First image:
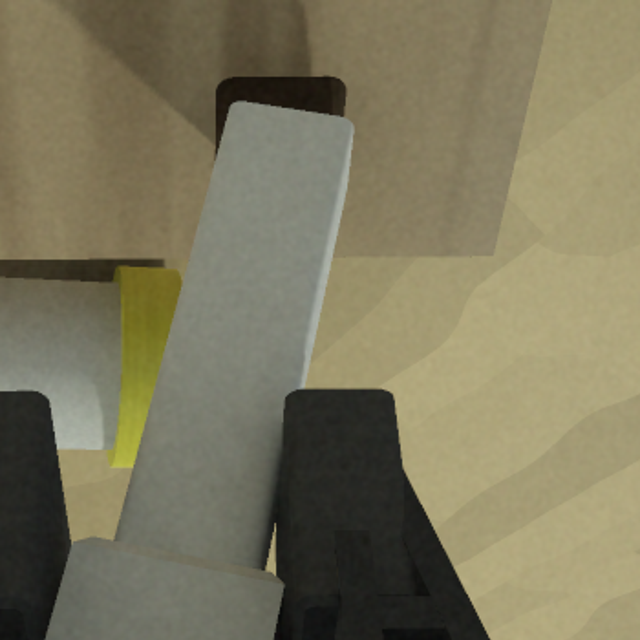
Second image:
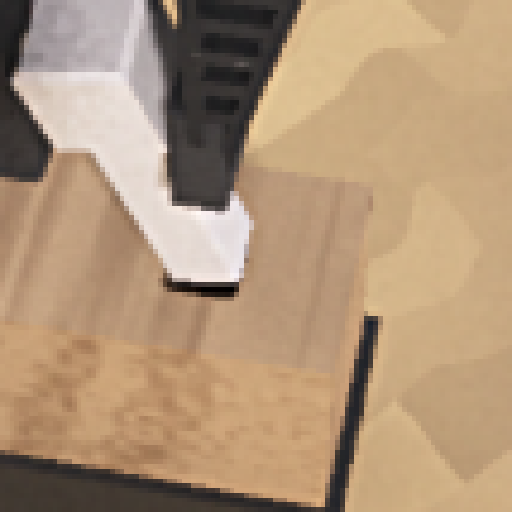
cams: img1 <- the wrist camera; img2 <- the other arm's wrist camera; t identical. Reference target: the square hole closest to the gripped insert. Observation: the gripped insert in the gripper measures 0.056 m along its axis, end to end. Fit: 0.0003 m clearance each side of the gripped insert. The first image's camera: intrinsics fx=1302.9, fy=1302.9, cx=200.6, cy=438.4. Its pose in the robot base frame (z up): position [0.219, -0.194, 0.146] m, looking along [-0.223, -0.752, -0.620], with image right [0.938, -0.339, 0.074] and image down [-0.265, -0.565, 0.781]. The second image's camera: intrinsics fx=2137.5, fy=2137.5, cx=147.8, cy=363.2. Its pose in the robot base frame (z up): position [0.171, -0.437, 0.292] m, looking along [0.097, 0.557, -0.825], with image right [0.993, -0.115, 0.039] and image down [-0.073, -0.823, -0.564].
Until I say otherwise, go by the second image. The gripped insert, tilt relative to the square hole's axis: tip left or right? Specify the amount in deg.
Right, 15 degrees
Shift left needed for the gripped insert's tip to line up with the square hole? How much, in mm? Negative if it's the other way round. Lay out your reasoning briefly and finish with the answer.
Tip at [211, 248], square hole at [205, 264]
Gap along the axis ≈ 3.1 mm
Pushed straight in, it lands at [211, 262]
Its miss has a component of 6.1 px right
Scale that way ≈ 7.3 px/mm
Offset = 6.1 / 7.3 = 0.8 mm
Answer: 0.8
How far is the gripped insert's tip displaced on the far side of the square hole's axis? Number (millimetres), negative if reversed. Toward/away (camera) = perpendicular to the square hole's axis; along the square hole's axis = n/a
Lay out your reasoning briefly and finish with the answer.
The second image: tip at [211, 248], square hole at [205, 264]
The first image: tip at [289, 149], square hole at [279, 130]
Let g be the gap along the axis, d the offset away from the second image's camera, and s the offset to the right in the second image
s ≈ 0.8 mm
In the second image it looks 2.2 mm out along the axis: 0.61 g + 0.79 d = 2.2
In the first image it looks 1.6 mm out along the axis: 0.62 g - 0.78 d - 0.1 s = 1.6
Solving: g = 3.2 mm, d = 0.4 mm
Answer: 0.4
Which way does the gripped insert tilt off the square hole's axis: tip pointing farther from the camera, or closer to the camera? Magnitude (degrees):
Farther, 10 degrees
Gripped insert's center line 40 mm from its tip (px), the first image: [180, 607]
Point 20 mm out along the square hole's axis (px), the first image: [289, 301]
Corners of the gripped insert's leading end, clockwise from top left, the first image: [229, 99], [355, 118], [346, 195], [230, 177]
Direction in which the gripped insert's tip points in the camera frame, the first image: [0.22, -0.88, 0.41]
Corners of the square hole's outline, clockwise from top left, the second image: [175, 228], [250, 240], [235, 301], [158, 288]
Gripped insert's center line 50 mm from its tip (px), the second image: [94, 52]
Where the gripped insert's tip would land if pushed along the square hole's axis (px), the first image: [288, 125]
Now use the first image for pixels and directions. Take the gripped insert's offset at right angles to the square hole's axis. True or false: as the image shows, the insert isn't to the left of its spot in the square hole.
True
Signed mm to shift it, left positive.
0.8 mm
